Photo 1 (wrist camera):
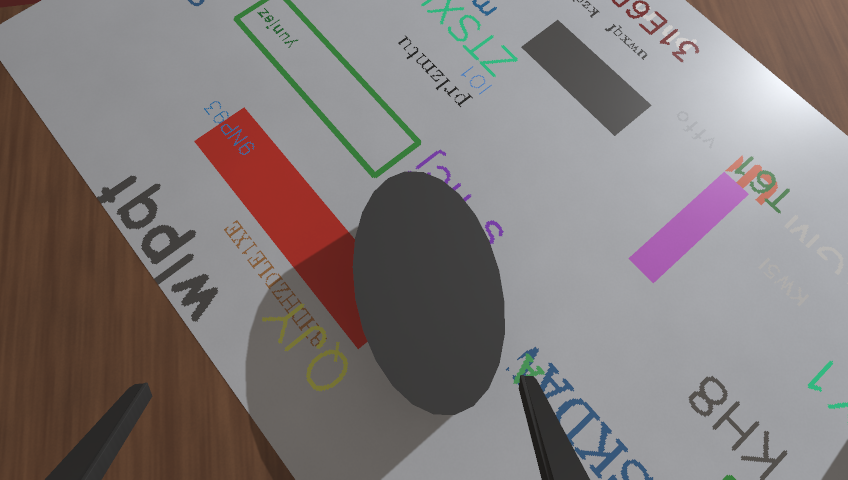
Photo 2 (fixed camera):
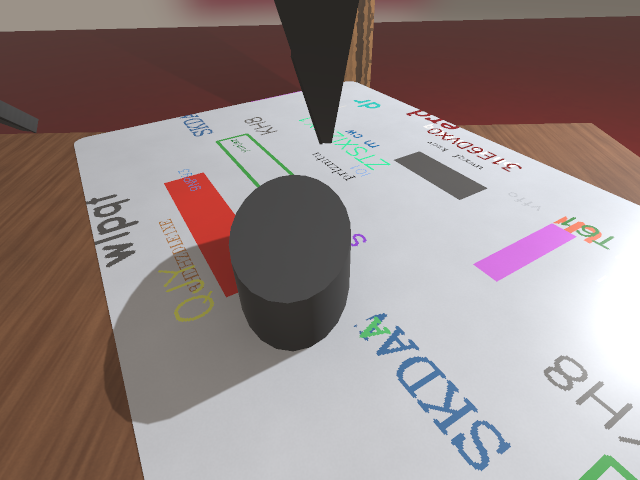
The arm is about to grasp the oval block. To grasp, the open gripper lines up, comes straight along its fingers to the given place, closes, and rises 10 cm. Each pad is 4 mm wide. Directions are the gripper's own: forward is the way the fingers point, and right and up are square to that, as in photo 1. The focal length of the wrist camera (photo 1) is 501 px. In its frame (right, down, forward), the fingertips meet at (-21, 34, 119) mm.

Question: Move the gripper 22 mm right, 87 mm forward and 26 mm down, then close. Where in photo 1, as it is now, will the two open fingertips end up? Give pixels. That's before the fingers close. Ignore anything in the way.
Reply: (317, 278) and (527, 275)

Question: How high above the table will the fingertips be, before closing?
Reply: 8 mm

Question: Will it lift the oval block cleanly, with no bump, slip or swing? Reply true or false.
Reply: true

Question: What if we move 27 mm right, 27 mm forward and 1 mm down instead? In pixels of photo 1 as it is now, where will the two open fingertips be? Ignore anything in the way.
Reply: (289, 318) and (594, 313)

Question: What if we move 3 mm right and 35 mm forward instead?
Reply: (217, 301) and (508, 296)

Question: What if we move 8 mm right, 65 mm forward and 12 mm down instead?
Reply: (263, 280) and (504, 275)
